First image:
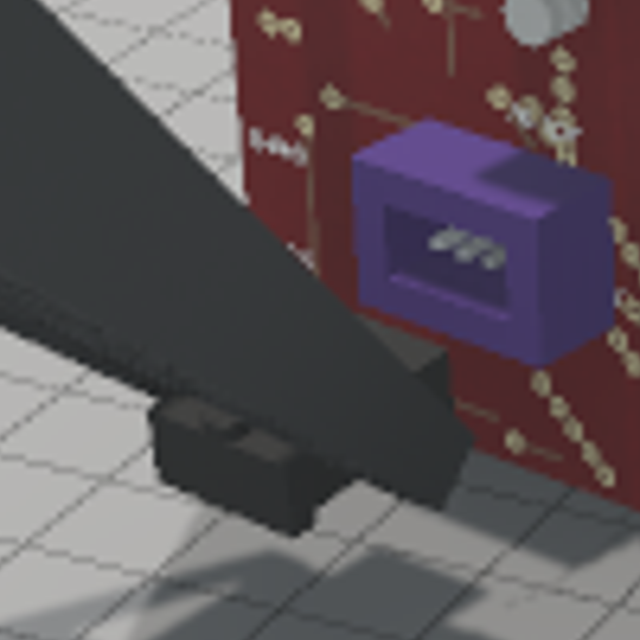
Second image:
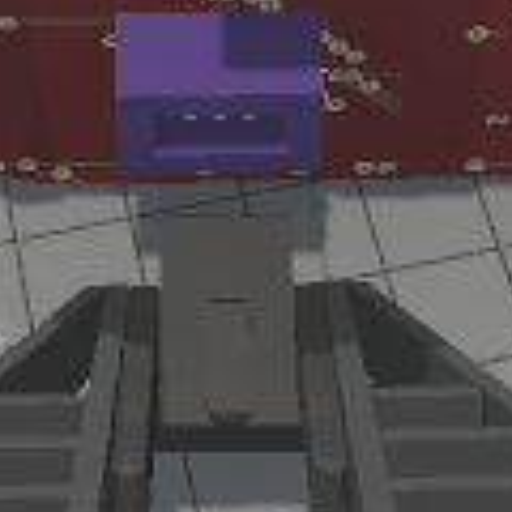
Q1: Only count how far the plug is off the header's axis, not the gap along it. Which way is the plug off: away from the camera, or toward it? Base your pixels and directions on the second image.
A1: away
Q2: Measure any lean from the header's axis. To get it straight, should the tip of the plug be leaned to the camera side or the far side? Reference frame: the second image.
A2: Lean it 5° to the far side.
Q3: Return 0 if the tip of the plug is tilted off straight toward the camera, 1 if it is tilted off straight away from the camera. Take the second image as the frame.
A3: 0
